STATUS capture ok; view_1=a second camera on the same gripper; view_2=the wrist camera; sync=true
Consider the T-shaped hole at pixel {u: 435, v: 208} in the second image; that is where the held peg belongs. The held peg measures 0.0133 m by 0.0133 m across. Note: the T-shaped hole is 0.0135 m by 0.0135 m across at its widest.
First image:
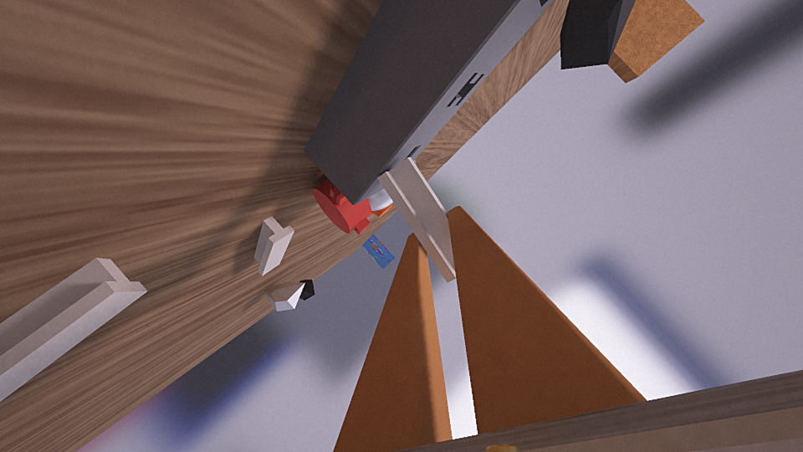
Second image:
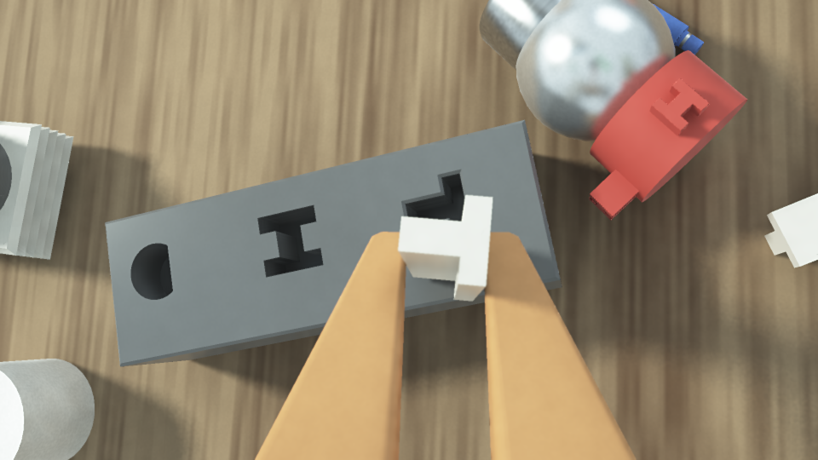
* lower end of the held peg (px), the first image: [395, 167]
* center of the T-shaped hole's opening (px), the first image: [407, 158]
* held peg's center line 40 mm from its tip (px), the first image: [450, 250]
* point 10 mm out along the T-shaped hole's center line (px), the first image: [423, 175]
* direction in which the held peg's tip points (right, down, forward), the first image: [-0.56, -0.83, -0.06]
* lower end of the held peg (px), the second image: [444, 267]
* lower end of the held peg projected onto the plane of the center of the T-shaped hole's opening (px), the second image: [445, 268]
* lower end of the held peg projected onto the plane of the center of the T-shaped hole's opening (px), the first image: [393, 164]

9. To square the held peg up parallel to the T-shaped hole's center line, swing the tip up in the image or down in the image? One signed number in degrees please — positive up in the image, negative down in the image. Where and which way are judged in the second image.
1

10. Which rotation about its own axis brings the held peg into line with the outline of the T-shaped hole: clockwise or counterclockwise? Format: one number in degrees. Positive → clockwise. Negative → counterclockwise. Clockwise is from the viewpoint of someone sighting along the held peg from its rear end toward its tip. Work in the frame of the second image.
-16

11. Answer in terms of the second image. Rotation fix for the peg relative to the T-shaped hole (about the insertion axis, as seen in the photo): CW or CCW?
CCW

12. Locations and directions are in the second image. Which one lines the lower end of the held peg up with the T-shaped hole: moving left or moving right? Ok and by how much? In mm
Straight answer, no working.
left, 2.2 mm

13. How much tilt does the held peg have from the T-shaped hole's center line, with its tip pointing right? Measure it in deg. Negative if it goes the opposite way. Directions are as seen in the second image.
-10

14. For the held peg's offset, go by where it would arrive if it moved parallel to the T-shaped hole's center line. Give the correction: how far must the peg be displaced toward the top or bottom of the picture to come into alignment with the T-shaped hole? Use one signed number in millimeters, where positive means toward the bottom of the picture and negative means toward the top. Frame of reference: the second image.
-13.5 mm

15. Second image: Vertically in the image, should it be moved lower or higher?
Higher
